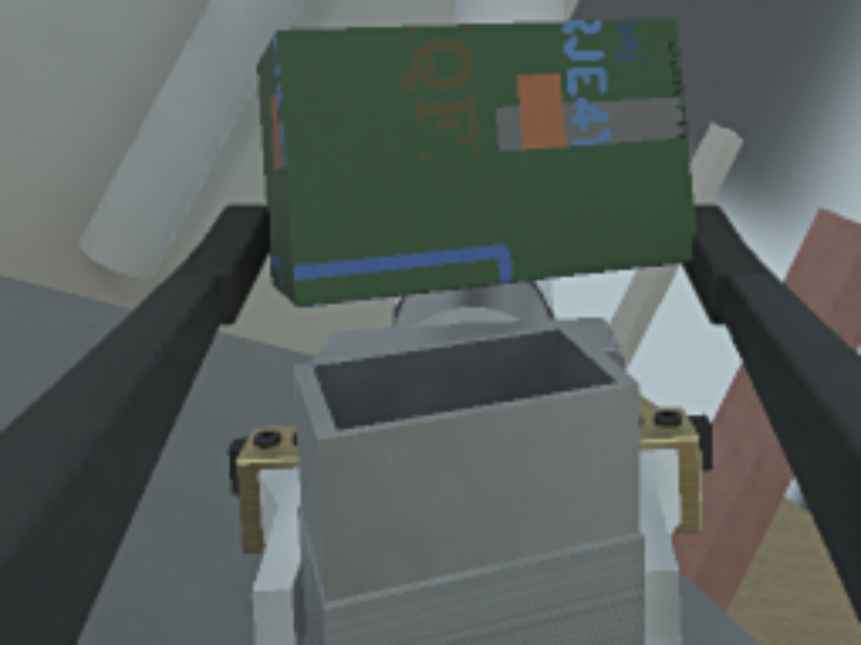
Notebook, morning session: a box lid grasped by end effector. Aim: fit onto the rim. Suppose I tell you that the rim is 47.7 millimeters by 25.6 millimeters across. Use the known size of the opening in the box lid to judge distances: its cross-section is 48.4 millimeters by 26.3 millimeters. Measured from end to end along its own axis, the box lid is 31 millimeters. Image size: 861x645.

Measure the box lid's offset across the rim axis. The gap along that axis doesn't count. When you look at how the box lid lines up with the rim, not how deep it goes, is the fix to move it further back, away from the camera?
Yes

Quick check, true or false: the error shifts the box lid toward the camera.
True

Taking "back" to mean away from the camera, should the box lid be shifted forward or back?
back

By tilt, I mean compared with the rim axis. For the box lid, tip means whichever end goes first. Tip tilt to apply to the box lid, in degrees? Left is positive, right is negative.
+3°

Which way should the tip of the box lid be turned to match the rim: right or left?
Left

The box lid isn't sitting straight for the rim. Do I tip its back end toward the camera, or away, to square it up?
Toward

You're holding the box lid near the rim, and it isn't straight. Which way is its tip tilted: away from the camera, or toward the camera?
toward

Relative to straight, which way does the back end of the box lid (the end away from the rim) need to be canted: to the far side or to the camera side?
Camera side

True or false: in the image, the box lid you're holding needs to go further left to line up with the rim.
True

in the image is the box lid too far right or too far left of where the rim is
too far right

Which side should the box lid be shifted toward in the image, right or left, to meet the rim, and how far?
Left, 2.5 mm
